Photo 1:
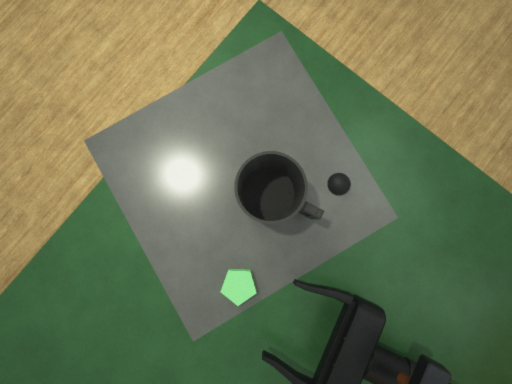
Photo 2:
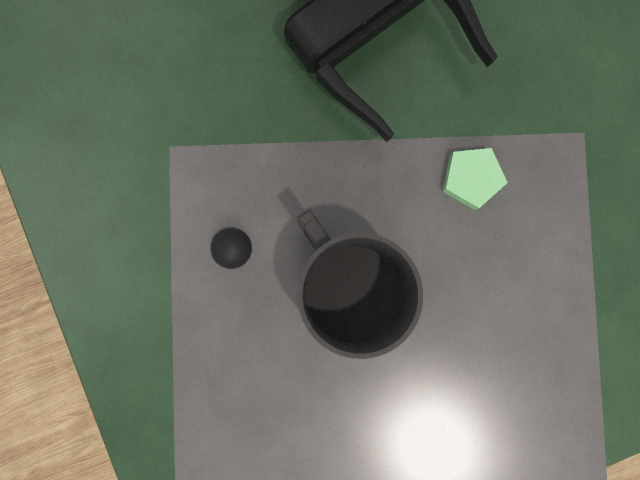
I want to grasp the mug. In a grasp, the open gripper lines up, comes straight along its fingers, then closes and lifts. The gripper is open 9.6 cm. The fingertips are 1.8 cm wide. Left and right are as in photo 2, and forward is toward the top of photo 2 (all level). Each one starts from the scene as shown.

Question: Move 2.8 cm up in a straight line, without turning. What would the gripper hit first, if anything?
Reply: Nothing

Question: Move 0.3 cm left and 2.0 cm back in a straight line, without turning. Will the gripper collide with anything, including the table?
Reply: No.

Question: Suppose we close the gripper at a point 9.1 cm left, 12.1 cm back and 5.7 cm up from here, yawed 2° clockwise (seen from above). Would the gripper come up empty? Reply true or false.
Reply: true
